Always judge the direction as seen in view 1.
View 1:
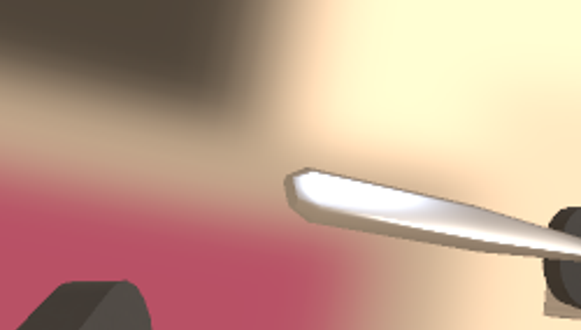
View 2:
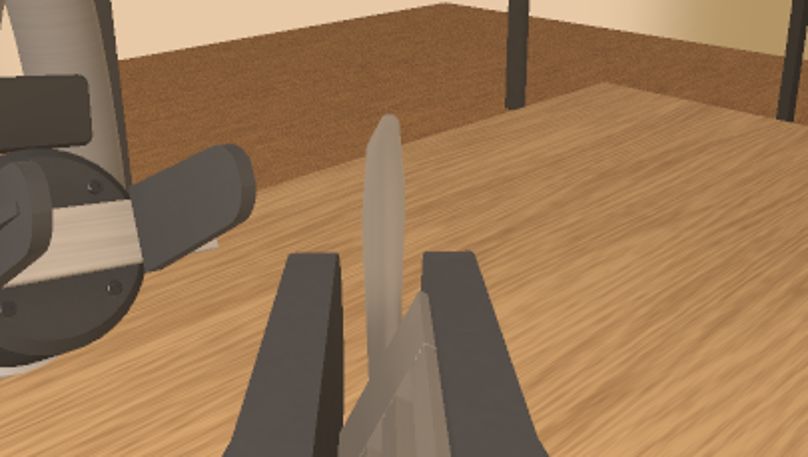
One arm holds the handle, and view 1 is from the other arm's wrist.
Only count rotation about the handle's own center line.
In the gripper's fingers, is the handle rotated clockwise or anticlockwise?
anticlockwise
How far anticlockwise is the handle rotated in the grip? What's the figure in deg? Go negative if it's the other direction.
28
